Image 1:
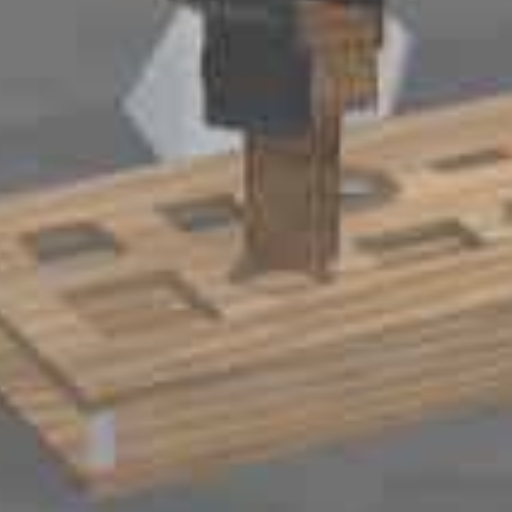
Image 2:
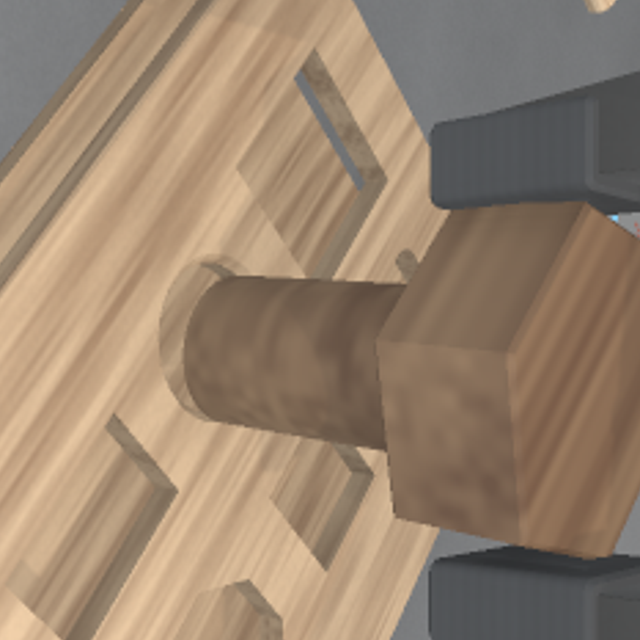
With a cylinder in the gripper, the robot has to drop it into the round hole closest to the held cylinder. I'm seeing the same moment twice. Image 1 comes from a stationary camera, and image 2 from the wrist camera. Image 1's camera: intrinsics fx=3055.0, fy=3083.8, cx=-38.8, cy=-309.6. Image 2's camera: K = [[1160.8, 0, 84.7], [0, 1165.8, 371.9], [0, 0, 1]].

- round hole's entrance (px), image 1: (282, 273)
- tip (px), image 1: (290, 252)
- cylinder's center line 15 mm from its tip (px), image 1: (291, 175)
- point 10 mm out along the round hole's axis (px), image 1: (281, 223)
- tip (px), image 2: (233, 349)
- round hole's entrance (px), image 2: (217, 338)
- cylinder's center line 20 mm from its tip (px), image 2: (374, 365)
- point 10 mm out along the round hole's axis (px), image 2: (281, 337)
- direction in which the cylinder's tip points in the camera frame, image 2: [-0.67, -0.10, 0.74]
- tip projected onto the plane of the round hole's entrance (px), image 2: (210, 349)
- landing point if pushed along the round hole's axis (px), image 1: (290, 271)
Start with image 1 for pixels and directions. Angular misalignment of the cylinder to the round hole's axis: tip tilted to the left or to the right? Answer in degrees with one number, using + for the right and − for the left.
-1
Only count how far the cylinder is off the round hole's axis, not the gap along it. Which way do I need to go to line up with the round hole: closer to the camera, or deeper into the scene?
Closer to the camera.
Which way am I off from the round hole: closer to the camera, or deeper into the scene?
Deeper into the scene.
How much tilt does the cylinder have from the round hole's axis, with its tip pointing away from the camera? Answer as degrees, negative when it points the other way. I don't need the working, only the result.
-5
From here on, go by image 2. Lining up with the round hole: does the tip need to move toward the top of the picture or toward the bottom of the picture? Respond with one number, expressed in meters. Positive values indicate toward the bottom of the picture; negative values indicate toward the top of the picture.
-0.0014
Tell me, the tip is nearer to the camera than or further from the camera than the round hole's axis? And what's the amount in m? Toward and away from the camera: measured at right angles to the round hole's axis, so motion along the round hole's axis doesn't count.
nearer, 0.0012 m
